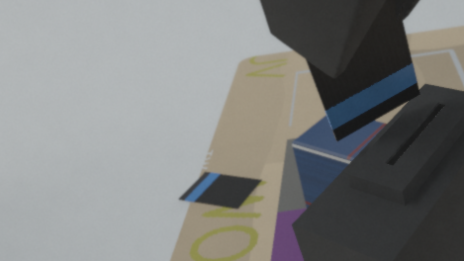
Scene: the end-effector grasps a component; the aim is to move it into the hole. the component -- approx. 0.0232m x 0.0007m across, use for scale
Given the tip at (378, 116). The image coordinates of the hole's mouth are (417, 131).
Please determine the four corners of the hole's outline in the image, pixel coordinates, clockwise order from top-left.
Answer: (439, 102), (445, 103), (392, 164), (386, 162)

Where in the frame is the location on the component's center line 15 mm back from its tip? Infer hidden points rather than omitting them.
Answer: (364, 69)

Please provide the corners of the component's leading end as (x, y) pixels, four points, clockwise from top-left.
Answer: (336, 139), (417, 93), (419, 94), (338, 141)

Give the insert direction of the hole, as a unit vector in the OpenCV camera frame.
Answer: [0.18, 0.85, 0.49]

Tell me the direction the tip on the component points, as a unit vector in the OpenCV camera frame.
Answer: [0.22, 0.76, 0.61]

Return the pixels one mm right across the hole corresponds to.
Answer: 4.3

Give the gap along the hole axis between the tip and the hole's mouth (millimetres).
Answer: 2.3

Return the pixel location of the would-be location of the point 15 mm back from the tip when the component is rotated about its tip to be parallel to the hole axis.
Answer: (367, 62)

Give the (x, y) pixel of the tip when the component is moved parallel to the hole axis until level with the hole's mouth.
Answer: (380, 124)

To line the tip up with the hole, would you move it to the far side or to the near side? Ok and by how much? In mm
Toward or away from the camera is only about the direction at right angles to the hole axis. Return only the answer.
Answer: 5.5 mm to the near side

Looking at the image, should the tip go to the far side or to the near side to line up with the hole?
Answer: Near side

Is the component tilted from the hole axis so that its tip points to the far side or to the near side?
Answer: Far side

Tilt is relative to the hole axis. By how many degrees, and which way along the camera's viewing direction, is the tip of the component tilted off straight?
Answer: 9° away from the camera

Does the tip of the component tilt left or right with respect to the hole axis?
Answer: Right

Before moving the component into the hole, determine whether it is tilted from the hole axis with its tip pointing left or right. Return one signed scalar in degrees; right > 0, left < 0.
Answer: 3

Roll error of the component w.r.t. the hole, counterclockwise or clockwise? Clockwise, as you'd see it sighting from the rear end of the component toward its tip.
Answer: Clockwise

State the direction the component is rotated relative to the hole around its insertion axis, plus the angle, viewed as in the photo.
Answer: clockwise, 28°
